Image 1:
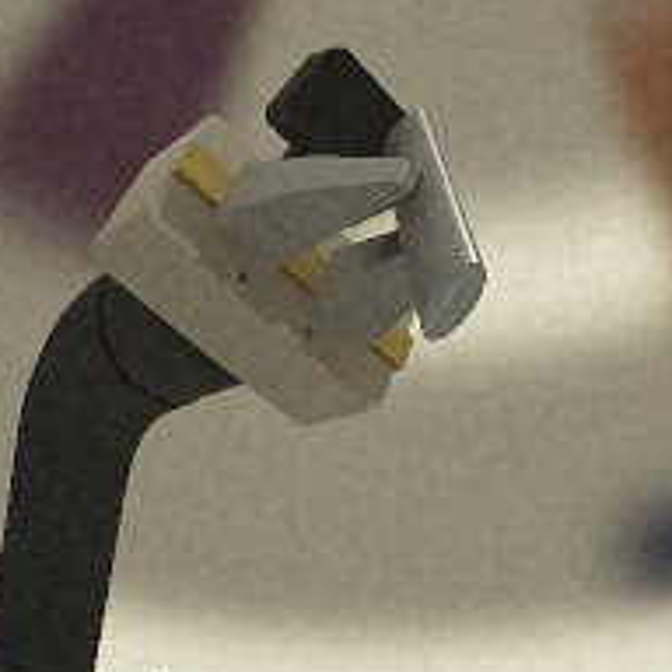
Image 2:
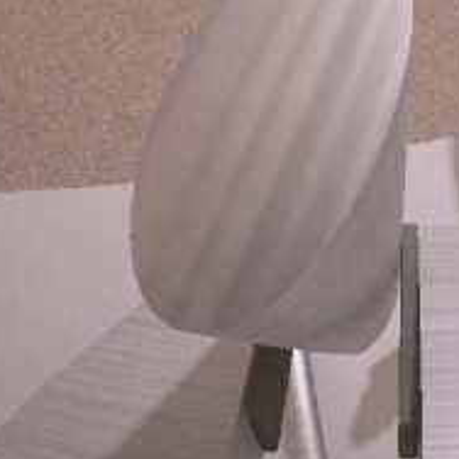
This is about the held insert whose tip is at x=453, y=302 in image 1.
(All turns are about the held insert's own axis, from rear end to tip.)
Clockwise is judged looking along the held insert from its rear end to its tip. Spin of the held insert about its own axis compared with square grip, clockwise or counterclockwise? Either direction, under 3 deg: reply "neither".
Clockwise
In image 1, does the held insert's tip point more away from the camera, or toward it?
Toward
